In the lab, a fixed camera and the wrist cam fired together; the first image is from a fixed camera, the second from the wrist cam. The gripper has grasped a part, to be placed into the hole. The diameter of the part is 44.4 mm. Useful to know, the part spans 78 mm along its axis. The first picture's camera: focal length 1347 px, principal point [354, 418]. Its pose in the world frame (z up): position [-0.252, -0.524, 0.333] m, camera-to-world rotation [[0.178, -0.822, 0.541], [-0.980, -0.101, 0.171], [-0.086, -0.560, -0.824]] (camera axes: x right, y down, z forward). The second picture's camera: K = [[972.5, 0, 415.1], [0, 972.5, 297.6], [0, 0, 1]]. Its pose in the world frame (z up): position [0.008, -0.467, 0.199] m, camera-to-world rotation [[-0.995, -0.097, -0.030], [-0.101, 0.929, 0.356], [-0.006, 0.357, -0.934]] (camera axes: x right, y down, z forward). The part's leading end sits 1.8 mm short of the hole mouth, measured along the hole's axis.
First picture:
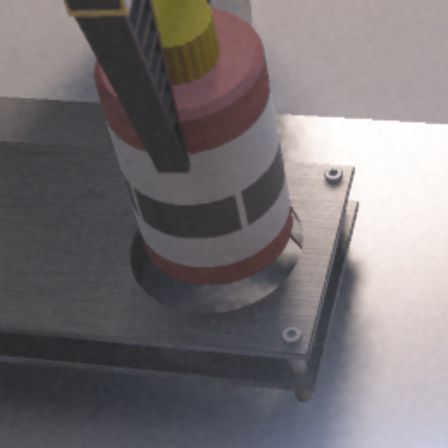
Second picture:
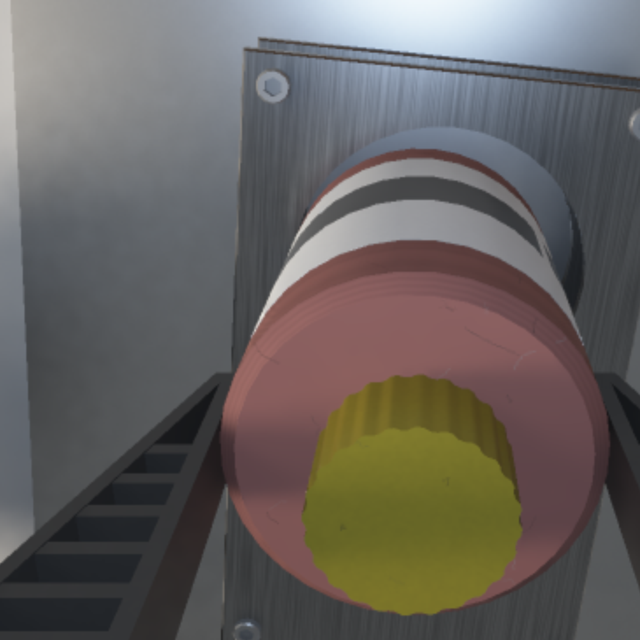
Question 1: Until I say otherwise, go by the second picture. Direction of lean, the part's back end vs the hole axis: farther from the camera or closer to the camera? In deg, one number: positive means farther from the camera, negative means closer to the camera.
0
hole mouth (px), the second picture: [438, 272]
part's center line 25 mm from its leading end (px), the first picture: [205, 172]
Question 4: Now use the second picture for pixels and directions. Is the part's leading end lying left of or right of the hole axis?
left
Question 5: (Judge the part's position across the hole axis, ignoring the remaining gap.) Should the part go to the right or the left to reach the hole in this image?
The right
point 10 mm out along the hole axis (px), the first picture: [210, 221]
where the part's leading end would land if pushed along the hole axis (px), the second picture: [420, 267]
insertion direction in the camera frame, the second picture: [0.01, -0.36, 0.93]
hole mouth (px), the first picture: [216, 244]
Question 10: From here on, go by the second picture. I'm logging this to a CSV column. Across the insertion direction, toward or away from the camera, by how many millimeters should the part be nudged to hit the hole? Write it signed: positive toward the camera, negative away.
-1.0
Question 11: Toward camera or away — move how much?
1.0 mm away from the camera.
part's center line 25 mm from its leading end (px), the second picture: [418, 324]
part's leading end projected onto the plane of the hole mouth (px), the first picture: [220, 236]
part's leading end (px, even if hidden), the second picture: [420, 270]
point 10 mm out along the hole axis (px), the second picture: [439, 292]
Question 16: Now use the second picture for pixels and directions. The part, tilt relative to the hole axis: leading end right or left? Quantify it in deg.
1° right
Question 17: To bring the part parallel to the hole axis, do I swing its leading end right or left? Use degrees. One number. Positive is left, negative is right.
1
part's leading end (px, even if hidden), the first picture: [219, 232]
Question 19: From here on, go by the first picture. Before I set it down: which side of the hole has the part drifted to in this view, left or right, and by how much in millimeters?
Right, 1.9 millimeters
